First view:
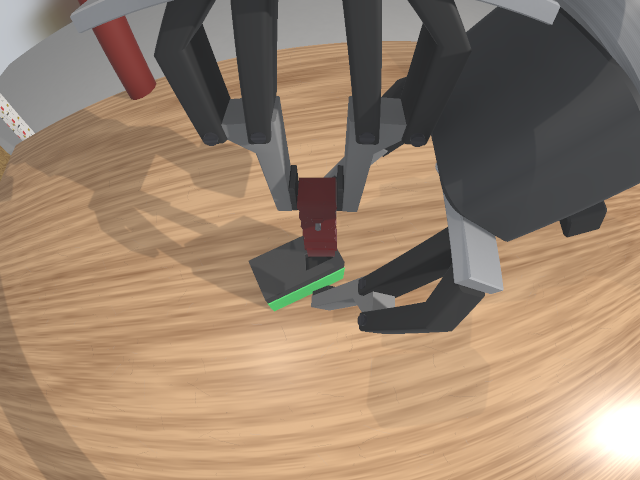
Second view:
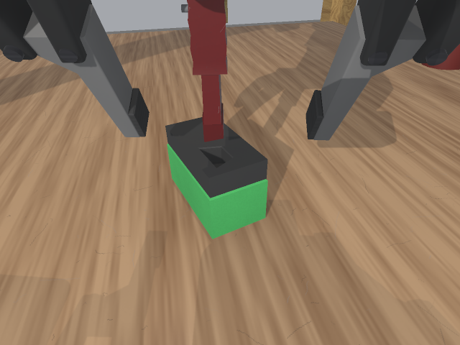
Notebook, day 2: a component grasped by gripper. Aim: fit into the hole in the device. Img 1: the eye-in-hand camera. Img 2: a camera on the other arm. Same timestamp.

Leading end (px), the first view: x=321, y=250
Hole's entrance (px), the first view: x=316, y=257
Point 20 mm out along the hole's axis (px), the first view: x=314, y=245
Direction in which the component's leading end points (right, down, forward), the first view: [0.04, 0.39, 0.92]
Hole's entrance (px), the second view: x=217, y=154
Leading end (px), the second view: x=214, y=133
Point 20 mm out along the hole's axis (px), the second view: x=215, y=114
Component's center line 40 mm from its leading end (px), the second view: x=209, y=33
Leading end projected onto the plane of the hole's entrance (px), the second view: x=215, y=158
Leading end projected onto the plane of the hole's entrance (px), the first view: x=321, y=258

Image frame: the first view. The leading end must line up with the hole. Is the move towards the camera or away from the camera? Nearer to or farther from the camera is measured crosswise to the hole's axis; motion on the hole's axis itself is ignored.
Away

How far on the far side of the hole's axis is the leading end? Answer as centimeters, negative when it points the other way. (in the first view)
-0.1

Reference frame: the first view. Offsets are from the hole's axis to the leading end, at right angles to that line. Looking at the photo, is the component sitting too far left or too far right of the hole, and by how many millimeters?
Too far right, 4 mm

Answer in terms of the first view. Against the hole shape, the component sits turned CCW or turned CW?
CW

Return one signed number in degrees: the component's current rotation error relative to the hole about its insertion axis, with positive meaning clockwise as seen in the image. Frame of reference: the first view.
28

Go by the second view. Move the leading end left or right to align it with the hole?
Right

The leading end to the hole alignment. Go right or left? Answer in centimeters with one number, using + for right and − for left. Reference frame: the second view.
0.1
